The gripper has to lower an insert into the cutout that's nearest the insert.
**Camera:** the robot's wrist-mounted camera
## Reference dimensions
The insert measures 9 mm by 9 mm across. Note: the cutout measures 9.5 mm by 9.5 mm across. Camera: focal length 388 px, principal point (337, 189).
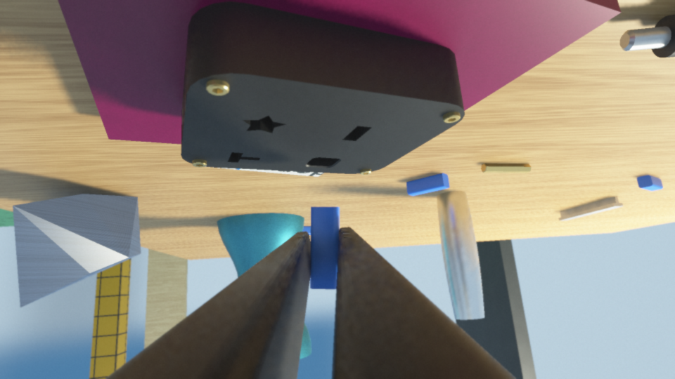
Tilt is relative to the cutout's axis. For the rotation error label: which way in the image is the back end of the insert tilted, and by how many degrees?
Left, 4°
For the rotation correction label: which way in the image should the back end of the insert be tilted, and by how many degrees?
Right, 4°
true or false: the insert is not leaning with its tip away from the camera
true
